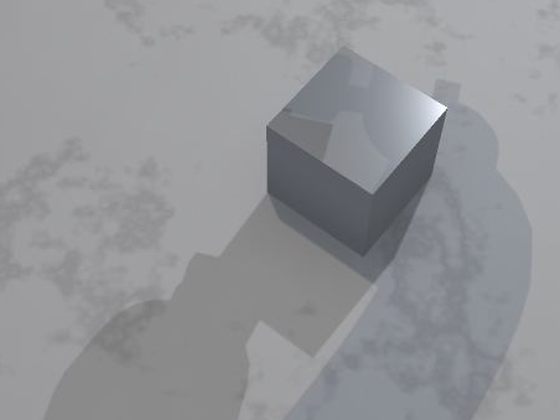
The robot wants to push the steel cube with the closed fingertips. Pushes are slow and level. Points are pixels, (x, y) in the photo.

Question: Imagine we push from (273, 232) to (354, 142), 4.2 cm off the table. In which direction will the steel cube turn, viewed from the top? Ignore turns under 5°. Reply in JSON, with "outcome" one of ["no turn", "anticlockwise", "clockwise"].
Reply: {"outcome": "no turn"}
